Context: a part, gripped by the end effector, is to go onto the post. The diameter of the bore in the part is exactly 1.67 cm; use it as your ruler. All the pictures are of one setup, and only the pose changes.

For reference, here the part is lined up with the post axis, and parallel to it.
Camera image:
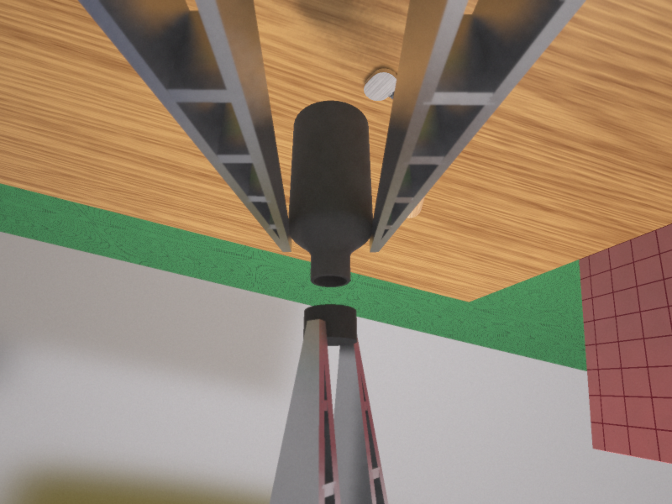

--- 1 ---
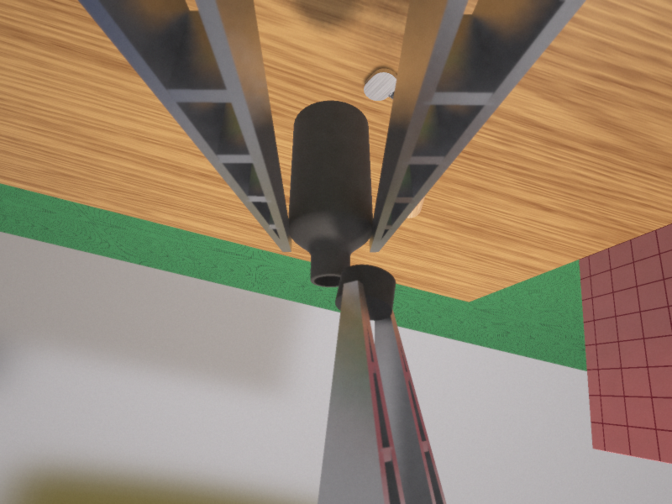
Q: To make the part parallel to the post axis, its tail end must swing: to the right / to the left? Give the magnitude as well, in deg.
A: 11° right
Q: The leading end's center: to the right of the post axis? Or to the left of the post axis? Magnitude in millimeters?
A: 13.8 mm right
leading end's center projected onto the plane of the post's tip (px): [368, 271]

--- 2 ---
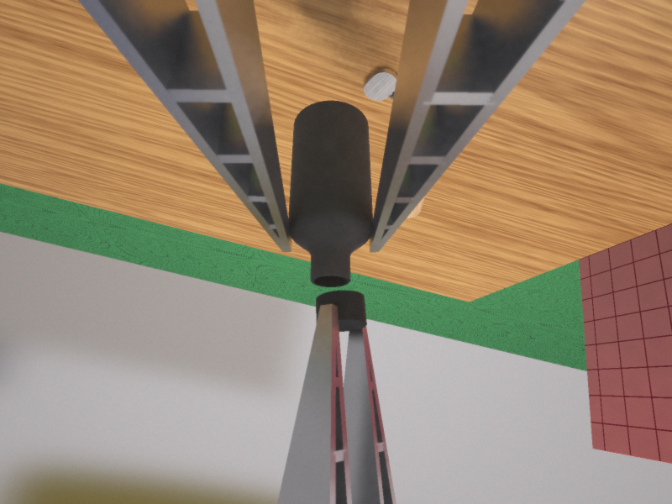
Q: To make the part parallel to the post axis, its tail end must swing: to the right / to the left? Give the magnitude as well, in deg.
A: 3° left
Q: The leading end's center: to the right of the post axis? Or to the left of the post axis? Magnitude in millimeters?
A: 3.7 mm right
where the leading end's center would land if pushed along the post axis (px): [340, 287]

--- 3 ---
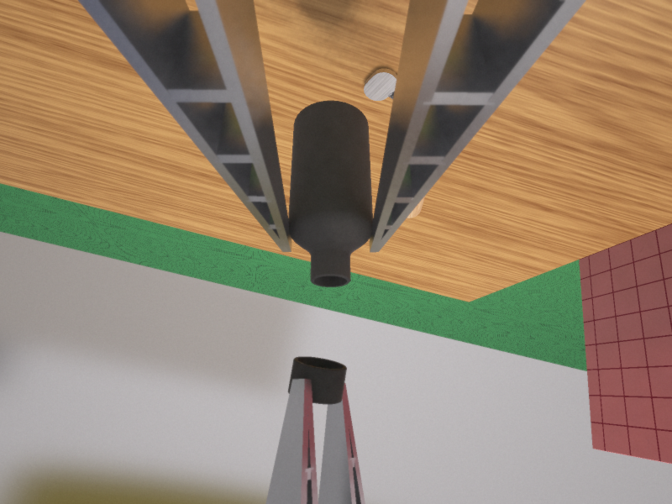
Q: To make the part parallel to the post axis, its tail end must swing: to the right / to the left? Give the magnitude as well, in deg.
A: 9° right
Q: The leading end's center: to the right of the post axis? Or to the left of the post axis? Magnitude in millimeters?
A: 3.4 mm left
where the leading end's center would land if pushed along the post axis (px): [321, 284]

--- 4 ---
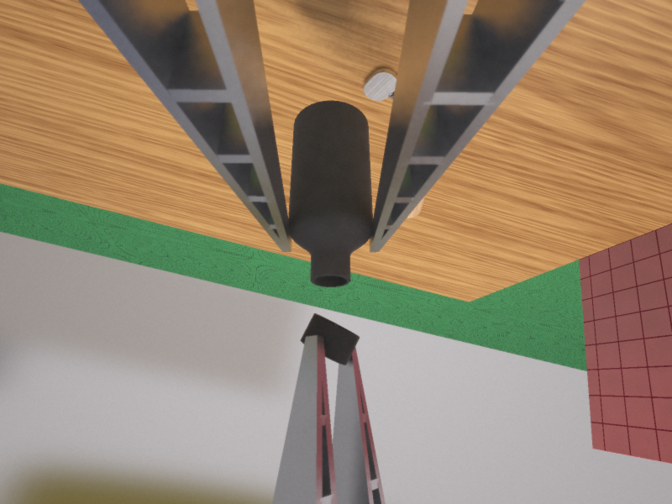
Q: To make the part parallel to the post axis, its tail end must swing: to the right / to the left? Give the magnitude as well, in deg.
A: 27° right
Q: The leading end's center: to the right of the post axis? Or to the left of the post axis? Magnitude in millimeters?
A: 2.5 mm right
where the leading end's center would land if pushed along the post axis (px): [337, 285]

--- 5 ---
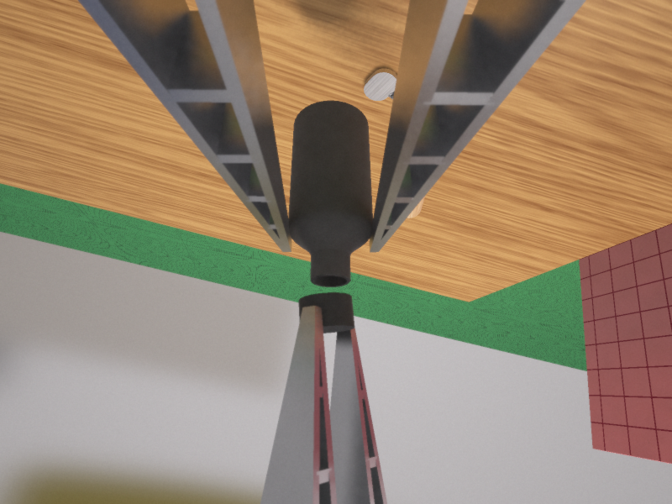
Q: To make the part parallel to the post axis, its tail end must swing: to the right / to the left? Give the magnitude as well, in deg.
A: 5° left
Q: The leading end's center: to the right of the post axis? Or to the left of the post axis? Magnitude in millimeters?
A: 1.9 mm left
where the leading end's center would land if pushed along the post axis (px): [325, 277]

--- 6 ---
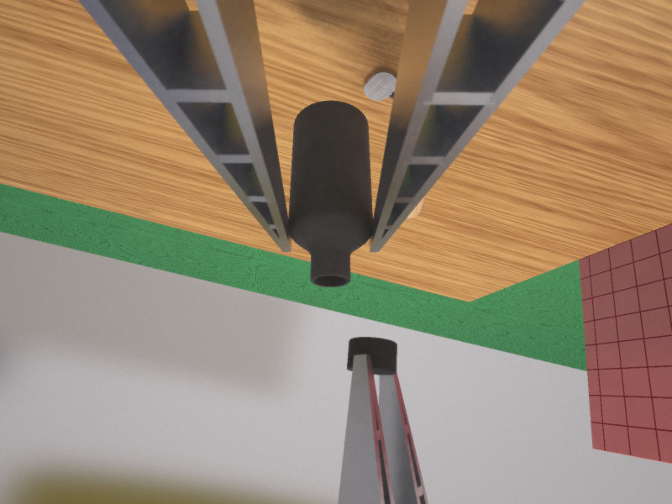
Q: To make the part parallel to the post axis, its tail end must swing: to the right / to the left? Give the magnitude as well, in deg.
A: 6° right
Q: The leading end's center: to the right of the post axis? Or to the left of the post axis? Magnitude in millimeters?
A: 16.1 mm right
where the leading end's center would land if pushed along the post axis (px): [370, 294]

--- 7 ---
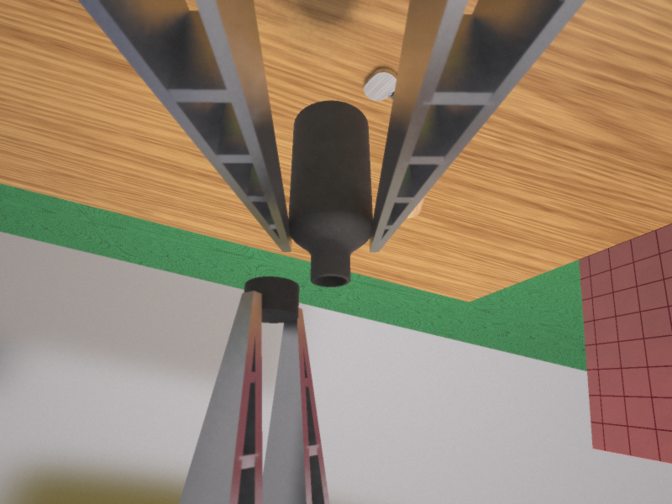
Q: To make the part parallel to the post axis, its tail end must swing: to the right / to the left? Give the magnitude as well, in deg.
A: 0°
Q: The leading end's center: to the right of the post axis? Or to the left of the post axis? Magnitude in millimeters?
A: 21.2 mm left
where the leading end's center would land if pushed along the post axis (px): [273, 275]
